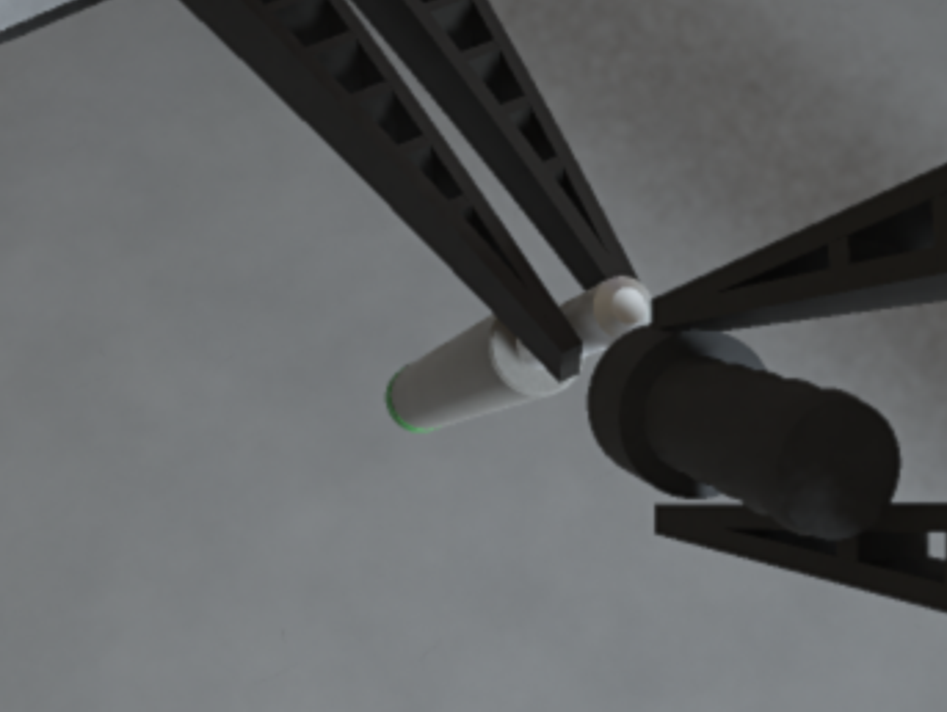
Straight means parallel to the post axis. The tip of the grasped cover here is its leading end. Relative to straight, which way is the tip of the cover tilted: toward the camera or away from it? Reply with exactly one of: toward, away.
away
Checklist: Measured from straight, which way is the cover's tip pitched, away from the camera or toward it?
The tip is pitched 6° away from the camera.
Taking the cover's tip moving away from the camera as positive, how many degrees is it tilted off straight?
6°
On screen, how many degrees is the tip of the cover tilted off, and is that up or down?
10°, up
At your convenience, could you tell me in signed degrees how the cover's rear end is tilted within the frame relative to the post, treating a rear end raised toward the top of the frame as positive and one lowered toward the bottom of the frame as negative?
-10°
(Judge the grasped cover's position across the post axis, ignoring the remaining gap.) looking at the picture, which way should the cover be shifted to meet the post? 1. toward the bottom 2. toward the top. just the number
2
